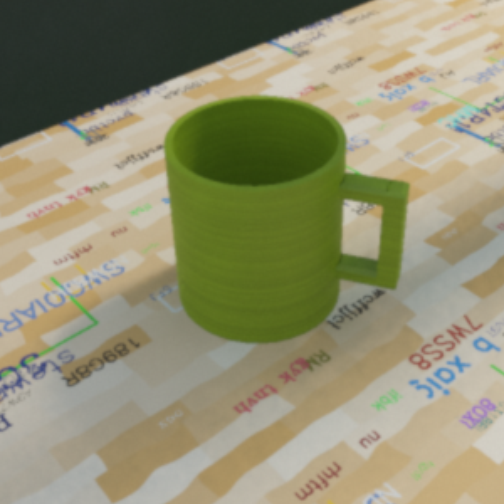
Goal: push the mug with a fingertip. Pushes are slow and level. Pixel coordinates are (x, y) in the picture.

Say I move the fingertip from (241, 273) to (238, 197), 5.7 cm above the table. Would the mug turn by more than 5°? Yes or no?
Yes

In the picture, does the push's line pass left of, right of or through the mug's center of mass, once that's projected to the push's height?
Left of it

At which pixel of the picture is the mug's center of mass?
(269, 230)
